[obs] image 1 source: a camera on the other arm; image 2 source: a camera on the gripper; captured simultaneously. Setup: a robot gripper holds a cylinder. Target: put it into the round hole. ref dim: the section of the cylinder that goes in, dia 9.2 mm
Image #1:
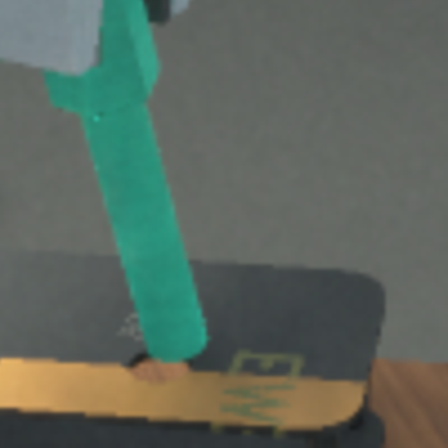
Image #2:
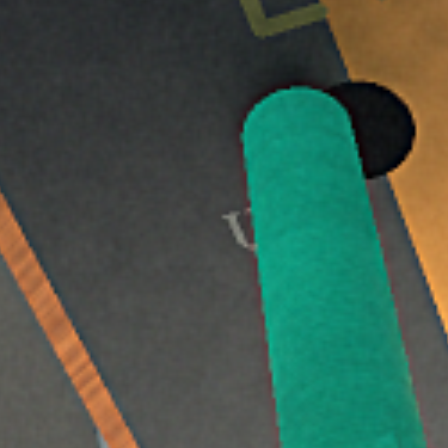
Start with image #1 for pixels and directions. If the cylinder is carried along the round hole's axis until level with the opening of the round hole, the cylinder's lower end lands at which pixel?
(177, 349)
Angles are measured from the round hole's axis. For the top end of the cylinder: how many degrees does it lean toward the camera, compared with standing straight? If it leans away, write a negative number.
+5°
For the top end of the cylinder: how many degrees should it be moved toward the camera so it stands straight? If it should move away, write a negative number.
-5°
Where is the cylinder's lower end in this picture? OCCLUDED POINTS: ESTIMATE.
(177, 343)
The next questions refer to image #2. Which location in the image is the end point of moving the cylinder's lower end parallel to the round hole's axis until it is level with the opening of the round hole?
(298, 129)
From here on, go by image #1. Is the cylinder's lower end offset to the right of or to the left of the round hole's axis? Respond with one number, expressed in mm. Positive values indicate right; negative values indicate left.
2.9
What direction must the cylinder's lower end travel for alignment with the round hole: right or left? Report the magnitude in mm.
left, 2.9 mm
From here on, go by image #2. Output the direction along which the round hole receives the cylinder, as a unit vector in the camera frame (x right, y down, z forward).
[0.08, -0.67, 0.74]
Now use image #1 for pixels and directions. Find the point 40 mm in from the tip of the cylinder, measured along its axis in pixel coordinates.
(115, 119)
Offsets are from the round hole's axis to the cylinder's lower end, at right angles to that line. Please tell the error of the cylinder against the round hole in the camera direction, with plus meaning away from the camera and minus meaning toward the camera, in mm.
+4.3 mm
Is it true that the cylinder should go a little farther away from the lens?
No
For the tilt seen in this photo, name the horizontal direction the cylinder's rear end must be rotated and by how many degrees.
Right, 10°
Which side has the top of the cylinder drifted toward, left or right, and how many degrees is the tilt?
Left, 10°
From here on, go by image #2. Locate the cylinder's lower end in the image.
(297, 135)
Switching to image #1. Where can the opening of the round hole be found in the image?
(159, 365)
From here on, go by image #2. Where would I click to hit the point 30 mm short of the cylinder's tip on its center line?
(338, 363)
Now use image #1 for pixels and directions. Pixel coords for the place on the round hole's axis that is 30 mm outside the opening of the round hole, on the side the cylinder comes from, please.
(149, 186)
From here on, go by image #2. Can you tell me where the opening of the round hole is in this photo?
(359, 131)
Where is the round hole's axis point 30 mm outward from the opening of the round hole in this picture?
(339, 325)
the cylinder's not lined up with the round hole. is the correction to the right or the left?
to the right
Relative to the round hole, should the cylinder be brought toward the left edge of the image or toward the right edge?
It should be brought toward the right edge.
